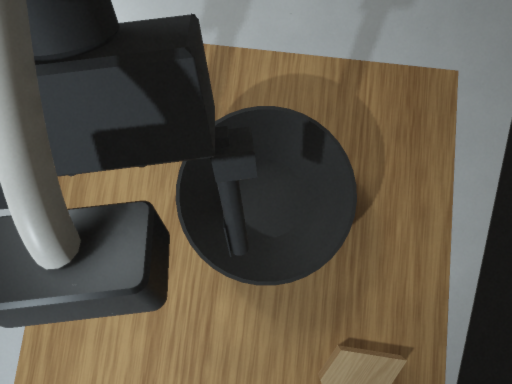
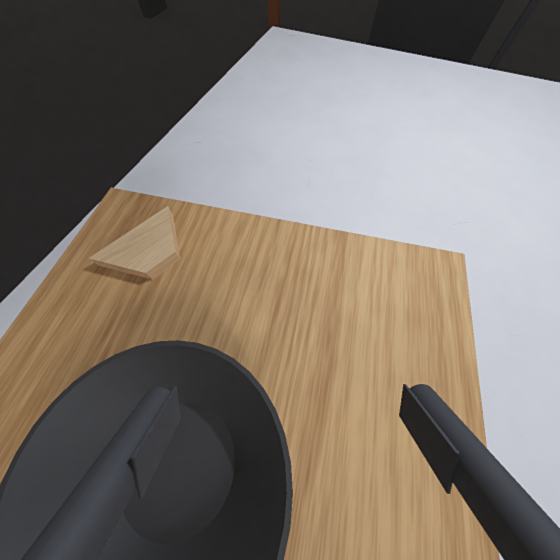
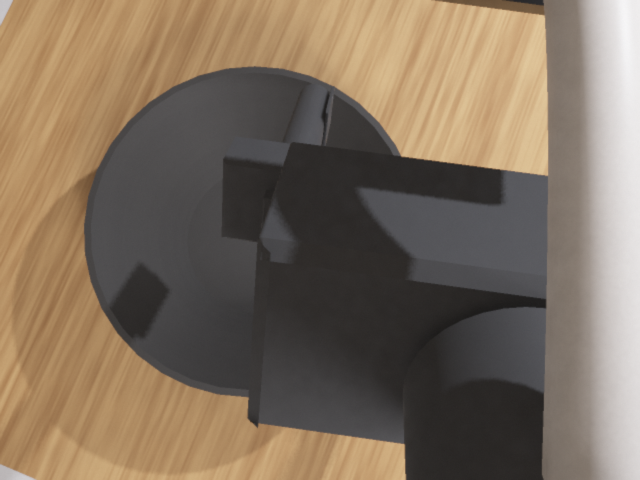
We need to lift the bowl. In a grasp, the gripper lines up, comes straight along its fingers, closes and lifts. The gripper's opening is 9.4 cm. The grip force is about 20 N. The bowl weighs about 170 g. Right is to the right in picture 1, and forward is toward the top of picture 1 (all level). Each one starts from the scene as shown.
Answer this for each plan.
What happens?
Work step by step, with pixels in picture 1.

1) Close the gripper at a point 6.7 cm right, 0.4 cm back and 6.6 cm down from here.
Open fingertips: [206, 262] and [309, 249]
Their height above the table: 4.8 cm
Way in: a finger hits the bowl at [199, 249].
Answer: A finger hits the bowl on the way in.

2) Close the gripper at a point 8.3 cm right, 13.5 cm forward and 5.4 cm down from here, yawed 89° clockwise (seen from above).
Open fingertips: [267, 57] and [282, 153]
Their height above the table: 6.0 cm
Way in: clear.
Between the pads: nothing. They close 0.4 cm short of it.
Answer: The fingers miss it, and close on air.
